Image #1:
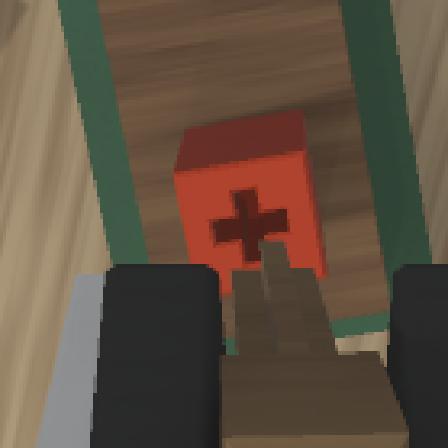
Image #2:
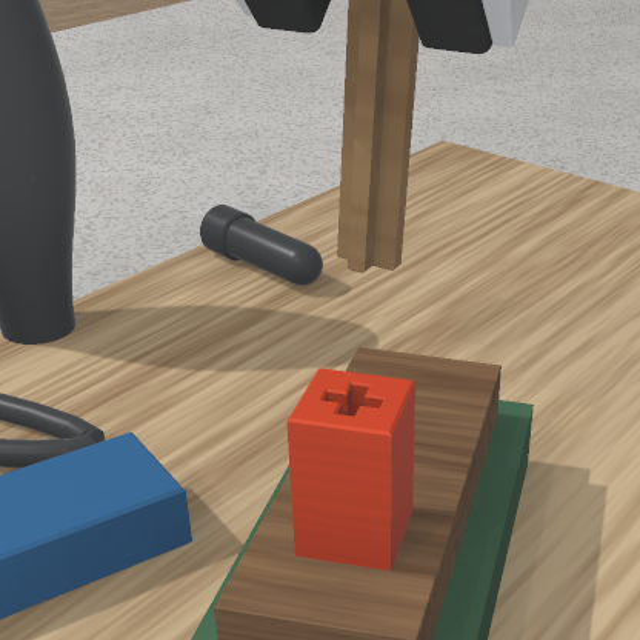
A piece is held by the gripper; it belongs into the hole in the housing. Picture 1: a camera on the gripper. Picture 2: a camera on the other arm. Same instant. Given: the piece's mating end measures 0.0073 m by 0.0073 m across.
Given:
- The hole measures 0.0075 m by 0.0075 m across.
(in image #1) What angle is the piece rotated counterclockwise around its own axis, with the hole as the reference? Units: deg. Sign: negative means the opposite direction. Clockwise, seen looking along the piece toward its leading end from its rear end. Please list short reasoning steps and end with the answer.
Across its leading end, its midline runs from [231, 280] to [313, 278]
Matched to the hole, that would run from [231, 286] to [312, 271]
So it's rolled about 10° clockwise
So: -10
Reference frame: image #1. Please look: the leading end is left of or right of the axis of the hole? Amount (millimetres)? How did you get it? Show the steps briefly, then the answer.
Leading end at [272, 279], hole at [250, 226]
Gap along the axis ≈ 19.3 mm
Pushed straight in, it lands at [272, 223]
Its miss has a component of 22.1 px right
Scale that way ≈ 10.0 px/mm
Offset = 22.1 / 10.0 = 2.2 mm
So: right, 2.2 mm
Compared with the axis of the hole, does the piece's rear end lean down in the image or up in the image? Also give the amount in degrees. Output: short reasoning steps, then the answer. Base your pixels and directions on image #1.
Leading end at [272, 279]
30 mm back along its center line: [290, 380]
If it were straight, that would be at [270, 401]
The difference has a component of 20.2 px up in the image
At about 13.3 px/mm, that's 20.2 / 13.3 = 1.5 mm
Its rear end leans asin(1.5 / 30) = 3° that way, so its leading end points down in the image
So: up, 3 deg
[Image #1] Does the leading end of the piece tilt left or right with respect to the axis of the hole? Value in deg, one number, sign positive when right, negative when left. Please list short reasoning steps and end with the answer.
Leading end at [272, 279]
30 mm back along its center line: [290, 380]
If it were straight, that would be at [270, 401]
The difference has a component of 20.4 px right
At about 14.08 px/mm, that's 20.4 / 14.08 = 1.4 mm
Its rear end leans asin(1.4 / 30) = 3° that way, so its leading end points left
So: -3
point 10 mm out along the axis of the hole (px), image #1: [249, 254]
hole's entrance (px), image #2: [353, 398]
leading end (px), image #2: [368, 261]
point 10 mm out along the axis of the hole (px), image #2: [352, 329]
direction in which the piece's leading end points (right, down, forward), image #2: [-0.11, 0.84, 0.53]
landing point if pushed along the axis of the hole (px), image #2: [370, 400]
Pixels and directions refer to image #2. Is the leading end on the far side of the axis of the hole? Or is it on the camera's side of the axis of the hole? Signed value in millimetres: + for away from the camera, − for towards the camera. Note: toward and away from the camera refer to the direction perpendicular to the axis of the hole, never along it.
-0.7
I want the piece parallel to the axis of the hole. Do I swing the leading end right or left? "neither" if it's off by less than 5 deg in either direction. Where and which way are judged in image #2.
neither
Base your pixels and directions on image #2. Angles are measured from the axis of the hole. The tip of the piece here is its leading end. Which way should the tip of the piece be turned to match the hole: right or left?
Right
